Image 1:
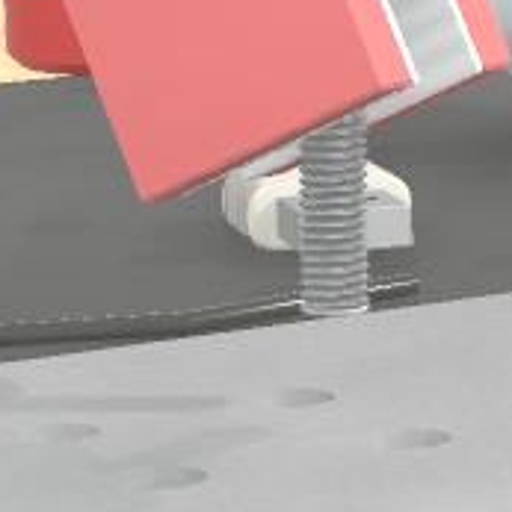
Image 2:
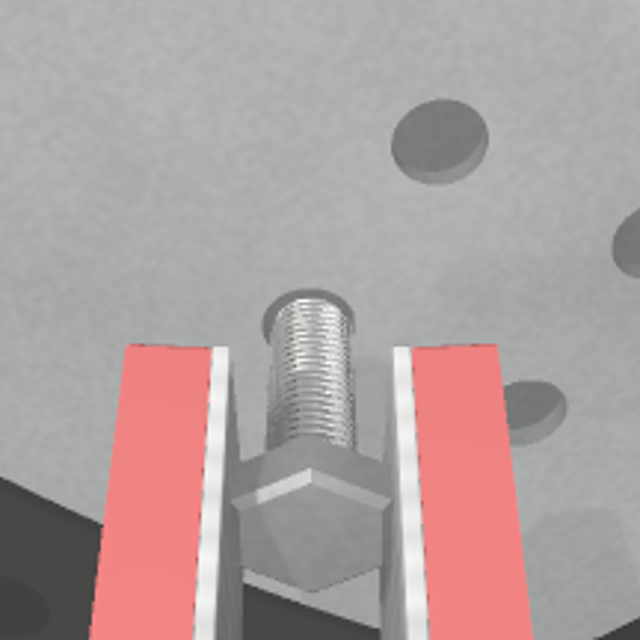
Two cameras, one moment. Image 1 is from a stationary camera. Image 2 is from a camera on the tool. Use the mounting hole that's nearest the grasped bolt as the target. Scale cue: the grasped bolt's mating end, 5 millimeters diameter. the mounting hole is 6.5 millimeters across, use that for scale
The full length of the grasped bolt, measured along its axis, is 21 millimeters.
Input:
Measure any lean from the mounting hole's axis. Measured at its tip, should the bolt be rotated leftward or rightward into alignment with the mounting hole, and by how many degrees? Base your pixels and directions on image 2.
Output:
Leftward, 2°
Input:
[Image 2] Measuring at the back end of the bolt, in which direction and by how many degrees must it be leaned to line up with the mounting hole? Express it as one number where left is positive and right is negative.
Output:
-2°
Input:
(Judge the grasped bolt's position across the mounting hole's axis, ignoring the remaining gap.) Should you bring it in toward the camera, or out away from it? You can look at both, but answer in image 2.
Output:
Out away from it
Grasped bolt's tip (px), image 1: (334, 310)
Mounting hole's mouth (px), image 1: (288, 398)
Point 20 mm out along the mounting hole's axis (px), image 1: (276, 116)
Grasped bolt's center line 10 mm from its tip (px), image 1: (333, 167)
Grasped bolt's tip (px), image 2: (311, 327)
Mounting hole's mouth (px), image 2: (309, 325)
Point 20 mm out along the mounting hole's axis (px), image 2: (320, 504)
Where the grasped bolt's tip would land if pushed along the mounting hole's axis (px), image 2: (308, 278)
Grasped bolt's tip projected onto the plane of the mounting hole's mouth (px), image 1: (338, 402)
